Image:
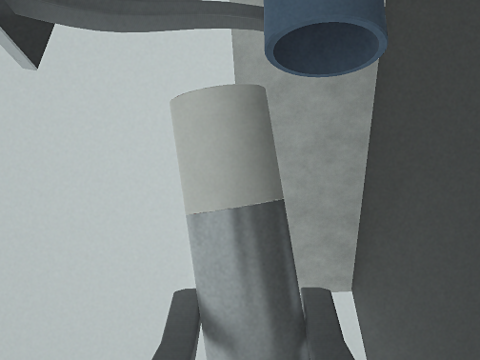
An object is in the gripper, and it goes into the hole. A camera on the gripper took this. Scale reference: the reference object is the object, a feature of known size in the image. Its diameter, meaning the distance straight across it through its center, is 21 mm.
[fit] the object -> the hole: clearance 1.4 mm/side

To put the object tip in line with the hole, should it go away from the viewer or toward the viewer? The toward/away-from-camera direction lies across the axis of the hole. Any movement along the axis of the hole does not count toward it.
Away
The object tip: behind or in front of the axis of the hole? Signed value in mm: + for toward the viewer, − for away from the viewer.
1.8
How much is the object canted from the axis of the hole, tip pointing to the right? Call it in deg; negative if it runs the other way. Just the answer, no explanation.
-8
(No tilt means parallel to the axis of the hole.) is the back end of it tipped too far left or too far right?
right
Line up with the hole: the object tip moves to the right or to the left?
Right
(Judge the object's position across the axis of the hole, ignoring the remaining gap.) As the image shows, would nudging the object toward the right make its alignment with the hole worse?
No
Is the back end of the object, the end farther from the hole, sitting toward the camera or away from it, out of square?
Away from it
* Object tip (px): [217, 95]
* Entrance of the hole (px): [325, 50]
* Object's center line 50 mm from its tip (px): [254, 331]
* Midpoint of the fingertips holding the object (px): [252, 293]
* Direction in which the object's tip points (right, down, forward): [-0.16, -0.98, 0.12]
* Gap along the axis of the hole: 11.3 mm
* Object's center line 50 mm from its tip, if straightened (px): [212, 345]
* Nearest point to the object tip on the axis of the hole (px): [328, 96]
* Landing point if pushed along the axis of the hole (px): [218, 49]
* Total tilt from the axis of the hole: 16°
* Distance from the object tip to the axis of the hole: 24.2 mm
